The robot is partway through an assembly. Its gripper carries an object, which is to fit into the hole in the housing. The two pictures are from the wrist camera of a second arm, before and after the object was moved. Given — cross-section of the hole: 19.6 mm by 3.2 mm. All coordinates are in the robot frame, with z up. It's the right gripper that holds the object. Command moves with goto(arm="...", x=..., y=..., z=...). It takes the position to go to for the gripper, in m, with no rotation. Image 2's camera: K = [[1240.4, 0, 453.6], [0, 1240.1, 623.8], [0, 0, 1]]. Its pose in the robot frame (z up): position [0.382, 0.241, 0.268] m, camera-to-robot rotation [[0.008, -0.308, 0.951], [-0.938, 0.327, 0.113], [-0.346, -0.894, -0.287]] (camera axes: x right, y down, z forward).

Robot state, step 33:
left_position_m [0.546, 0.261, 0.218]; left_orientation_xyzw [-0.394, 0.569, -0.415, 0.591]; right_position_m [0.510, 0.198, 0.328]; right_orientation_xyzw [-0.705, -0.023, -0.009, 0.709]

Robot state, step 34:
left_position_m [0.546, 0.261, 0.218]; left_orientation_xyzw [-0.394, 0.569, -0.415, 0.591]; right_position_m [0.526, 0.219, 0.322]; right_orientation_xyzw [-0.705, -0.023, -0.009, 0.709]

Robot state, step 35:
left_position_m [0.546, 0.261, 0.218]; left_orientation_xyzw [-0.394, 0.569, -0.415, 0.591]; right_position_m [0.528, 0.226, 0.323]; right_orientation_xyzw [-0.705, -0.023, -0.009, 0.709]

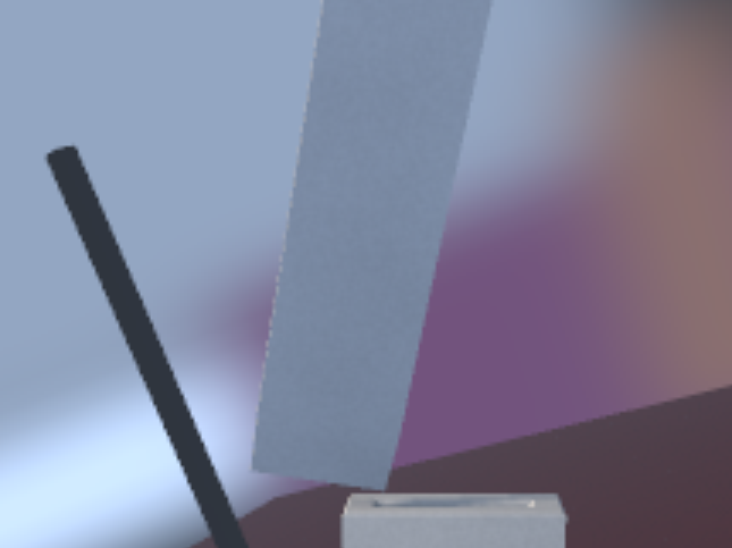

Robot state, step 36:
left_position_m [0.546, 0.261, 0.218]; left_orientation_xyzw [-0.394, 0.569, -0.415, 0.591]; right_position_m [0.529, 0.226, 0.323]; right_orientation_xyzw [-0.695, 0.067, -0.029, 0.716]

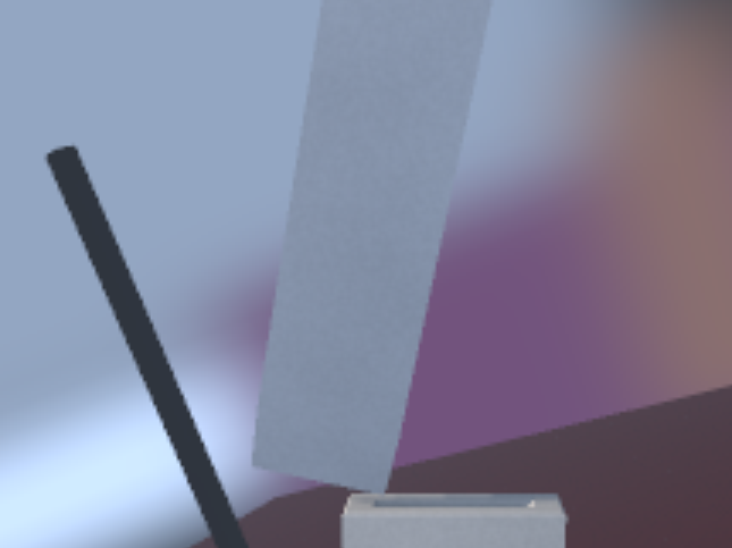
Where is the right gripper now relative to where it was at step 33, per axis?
[0.019, 0.028, -0.005]
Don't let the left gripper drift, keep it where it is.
goto(arm="left", x=0.546, y=0.261, z=0.218)
